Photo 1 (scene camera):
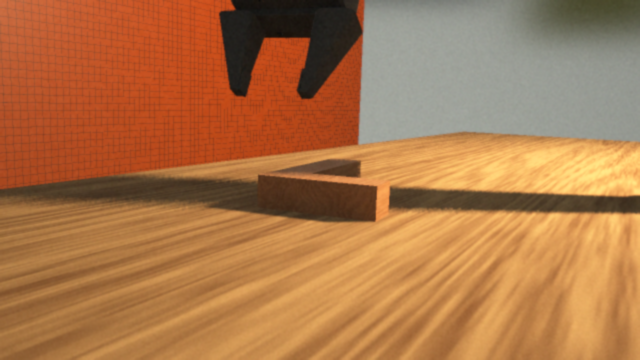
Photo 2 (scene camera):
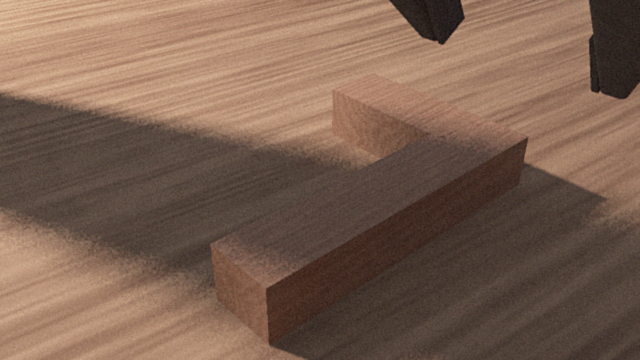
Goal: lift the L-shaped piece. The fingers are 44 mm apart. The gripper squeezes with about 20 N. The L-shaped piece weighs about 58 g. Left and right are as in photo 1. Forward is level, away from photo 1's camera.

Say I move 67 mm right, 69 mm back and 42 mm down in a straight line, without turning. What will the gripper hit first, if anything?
Nothing
